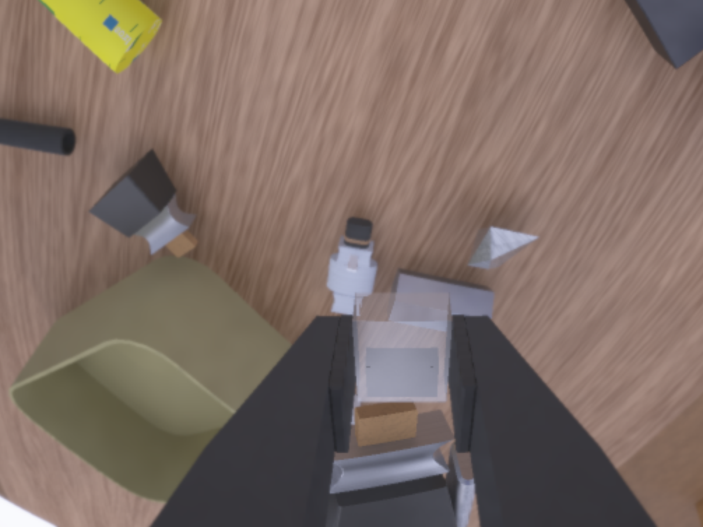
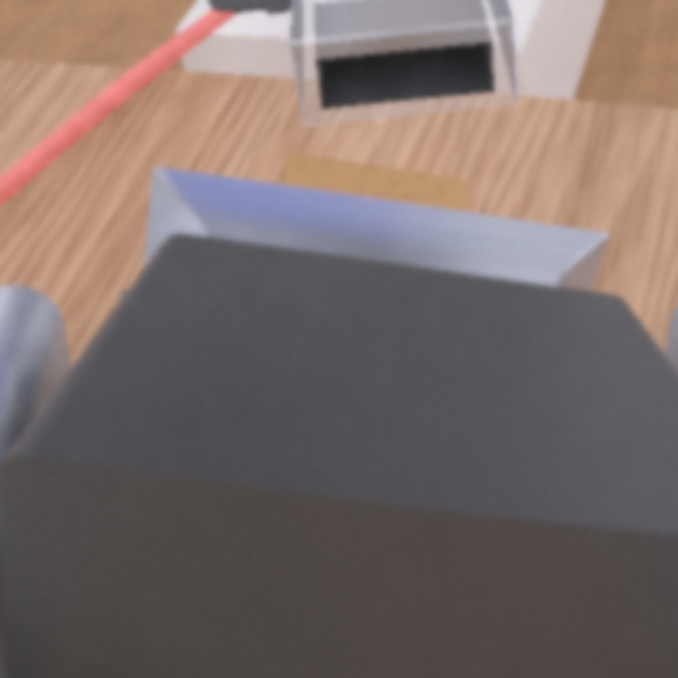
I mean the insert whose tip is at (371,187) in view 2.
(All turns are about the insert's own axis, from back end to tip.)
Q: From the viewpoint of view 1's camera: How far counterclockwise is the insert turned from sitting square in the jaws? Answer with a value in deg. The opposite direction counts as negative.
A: 10

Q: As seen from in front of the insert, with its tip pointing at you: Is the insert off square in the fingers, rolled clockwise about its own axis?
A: No

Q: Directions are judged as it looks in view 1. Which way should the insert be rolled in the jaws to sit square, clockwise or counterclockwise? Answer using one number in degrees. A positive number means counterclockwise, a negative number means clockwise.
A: -10

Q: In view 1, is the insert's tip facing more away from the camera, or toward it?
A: Toward

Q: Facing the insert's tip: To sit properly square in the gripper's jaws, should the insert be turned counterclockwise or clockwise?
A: Clockwise
